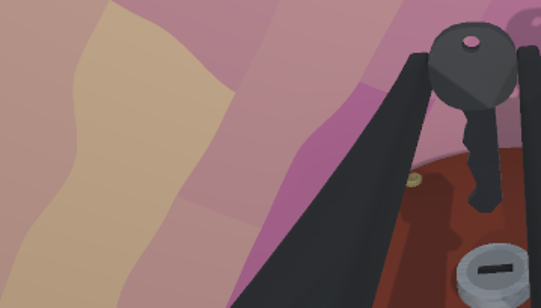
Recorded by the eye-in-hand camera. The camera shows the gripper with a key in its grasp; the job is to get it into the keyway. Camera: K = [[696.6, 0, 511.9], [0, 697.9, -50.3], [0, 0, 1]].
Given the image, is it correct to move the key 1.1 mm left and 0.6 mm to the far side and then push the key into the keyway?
Not yet. That move goes the wrong way. Shift the key 1.1 mm right and 0.6 mm to the far side. Then guide it straight in.
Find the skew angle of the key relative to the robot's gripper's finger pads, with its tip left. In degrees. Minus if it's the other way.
0
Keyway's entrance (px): [495, 269]
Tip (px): [486, 209]
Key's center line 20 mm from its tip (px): [479, 134]
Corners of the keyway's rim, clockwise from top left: [478, 266], [512, 263], [513, 271], [478, 274]
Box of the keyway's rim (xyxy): [478, 263, 513, 274]
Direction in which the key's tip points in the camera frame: [0.07, 0.97, 0.25]
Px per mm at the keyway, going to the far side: 2.8
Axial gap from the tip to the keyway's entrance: 17.2 mm
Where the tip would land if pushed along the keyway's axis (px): [491, 271]
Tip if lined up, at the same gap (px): [490, 207]
